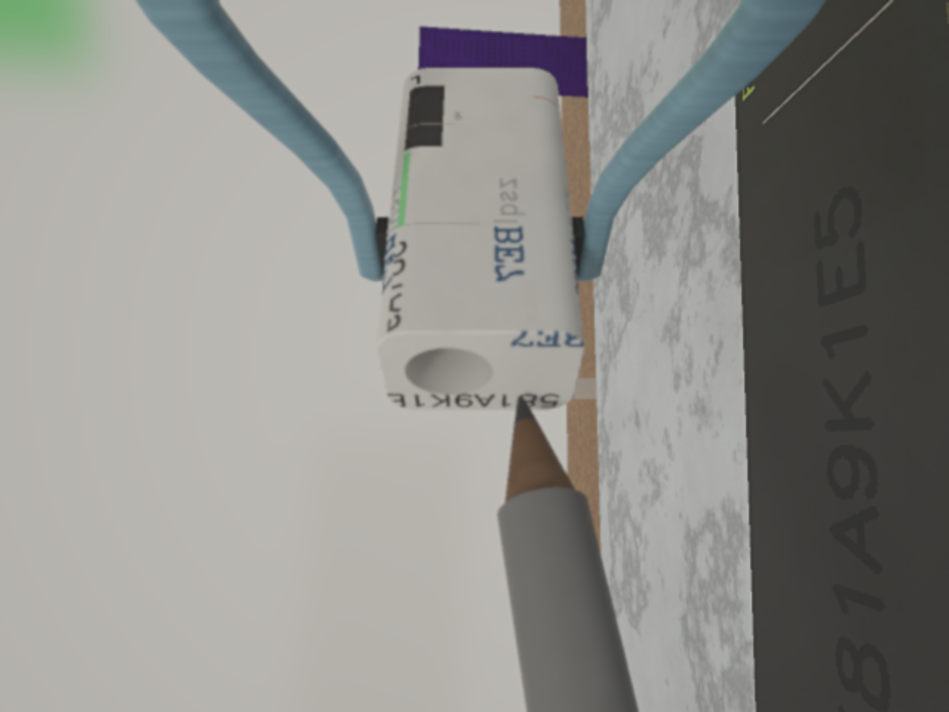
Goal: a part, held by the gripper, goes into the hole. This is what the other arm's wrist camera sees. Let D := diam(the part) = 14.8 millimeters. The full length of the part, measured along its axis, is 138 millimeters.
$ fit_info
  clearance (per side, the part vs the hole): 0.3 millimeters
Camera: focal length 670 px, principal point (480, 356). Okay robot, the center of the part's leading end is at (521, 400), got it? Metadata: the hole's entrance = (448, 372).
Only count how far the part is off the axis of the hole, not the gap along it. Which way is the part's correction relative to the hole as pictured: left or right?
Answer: Left
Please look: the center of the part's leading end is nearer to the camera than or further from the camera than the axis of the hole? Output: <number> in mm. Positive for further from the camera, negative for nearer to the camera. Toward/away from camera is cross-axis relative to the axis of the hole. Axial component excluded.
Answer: 6.1
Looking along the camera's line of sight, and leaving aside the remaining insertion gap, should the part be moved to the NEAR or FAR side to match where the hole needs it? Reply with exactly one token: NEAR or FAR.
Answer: NEAR
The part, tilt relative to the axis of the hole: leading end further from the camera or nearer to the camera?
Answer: Further
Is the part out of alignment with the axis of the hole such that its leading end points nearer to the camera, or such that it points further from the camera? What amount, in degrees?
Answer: Further, 4 deg
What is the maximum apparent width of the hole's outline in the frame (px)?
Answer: 88 px
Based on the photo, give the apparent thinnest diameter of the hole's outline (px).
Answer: 47 px
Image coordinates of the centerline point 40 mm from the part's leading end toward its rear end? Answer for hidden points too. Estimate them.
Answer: (566, 629)
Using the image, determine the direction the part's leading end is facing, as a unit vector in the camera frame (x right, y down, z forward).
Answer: [-0.13, -0.79, 0.61]
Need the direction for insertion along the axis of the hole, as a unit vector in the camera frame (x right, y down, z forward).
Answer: [0.00, -0.84, 0.55]
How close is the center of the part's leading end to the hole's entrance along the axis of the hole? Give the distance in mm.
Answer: 2.1 mm
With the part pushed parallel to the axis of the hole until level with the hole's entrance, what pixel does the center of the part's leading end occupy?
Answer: (520, 390)
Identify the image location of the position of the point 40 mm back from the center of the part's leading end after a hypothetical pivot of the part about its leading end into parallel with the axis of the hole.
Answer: (530, 637)
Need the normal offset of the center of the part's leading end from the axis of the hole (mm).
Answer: 14.1 mm
